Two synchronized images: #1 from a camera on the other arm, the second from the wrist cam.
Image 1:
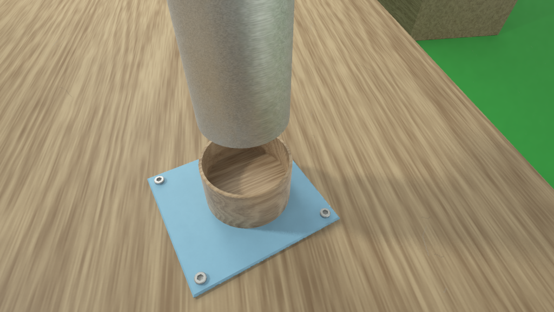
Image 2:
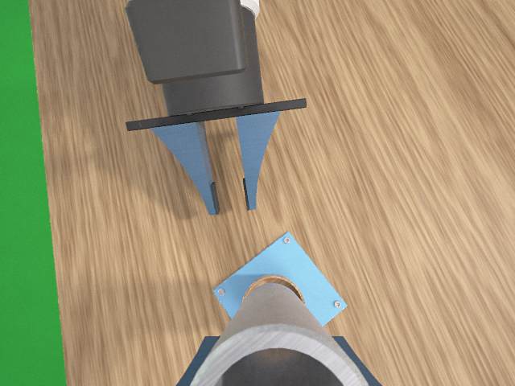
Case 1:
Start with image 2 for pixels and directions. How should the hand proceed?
It's lined up and straight, so guide it straight in.
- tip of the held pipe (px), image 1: (243, 114)
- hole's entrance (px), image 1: (245, 158)
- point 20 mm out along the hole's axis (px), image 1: (243, 127)
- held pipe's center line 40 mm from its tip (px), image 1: (233, 16)
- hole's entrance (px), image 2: (273, 309)
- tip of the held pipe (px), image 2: (272, 316)
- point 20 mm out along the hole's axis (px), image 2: (273, 314)
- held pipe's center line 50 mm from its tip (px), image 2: (273, 341)
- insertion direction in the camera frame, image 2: [0.06, 0.25, 0.97]
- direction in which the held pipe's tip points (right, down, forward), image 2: [0.04, 0.25, 0.97]
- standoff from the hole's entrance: 27 mm
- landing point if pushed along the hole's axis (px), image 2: (272, 309)
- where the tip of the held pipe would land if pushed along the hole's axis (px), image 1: (246, 159)
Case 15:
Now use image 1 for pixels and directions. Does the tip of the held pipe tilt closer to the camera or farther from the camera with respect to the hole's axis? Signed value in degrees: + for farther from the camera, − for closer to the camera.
0
